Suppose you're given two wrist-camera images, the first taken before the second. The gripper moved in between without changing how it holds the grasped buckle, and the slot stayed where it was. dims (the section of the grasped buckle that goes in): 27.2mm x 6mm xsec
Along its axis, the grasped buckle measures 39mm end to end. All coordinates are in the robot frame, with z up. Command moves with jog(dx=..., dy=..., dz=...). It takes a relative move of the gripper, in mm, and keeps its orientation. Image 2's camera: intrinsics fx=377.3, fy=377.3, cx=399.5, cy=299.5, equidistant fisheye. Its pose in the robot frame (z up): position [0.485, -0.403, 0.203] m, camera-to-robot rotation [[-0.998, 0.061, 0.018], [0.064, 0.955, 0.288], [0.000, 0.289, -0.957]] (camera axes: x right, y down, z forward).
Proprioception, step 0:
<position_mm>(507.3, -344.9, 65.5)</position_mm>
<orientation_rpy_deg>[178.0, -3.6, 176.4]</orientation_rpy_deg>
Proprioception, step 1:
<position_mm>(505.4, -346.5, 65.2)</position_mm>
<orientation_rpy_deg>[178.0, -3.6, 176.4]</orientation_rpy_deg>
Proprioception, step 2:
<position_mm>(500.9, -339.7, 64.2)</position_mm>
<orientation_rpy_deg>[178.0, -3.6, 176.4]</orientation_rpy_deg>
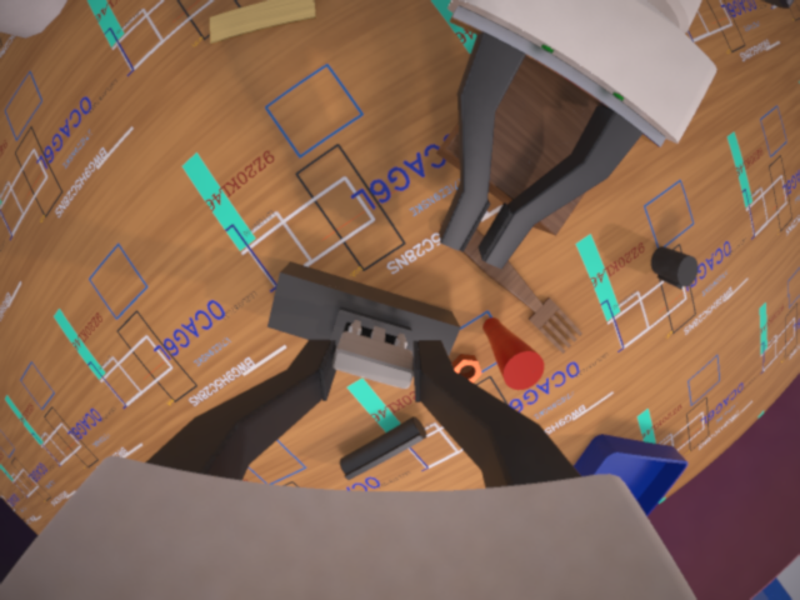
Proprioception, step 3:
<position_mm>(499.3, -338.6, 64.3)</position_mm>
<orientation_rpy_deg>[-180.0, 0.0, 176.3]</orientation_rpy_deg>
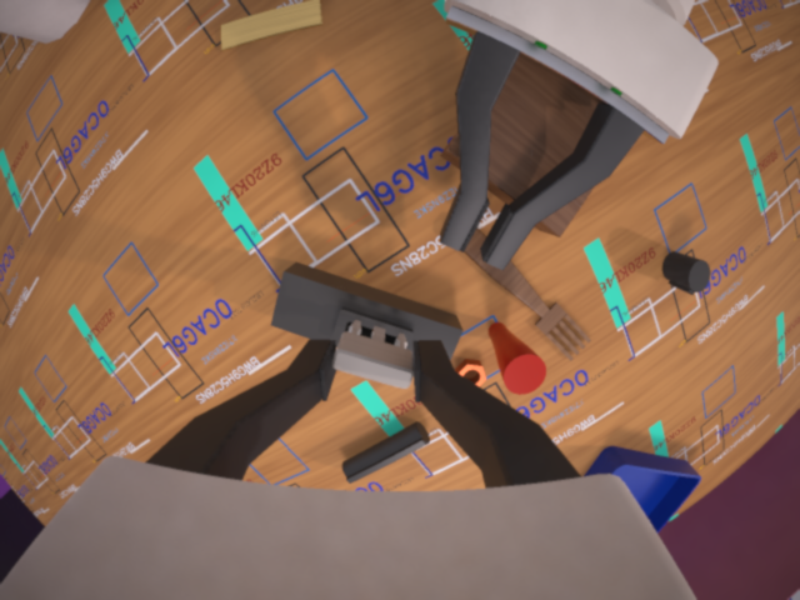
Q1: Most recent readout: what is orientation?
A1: [-180.0, 0.0, 176.3]
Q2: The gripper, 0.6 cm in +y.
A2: jog(dx=0.0, dy=6.0, dz=0.0)
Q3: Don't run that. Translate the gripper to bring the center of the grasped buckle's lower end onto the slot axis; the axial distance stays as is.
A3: jog(dx=3.8, dy=4.8, dz=0.0)
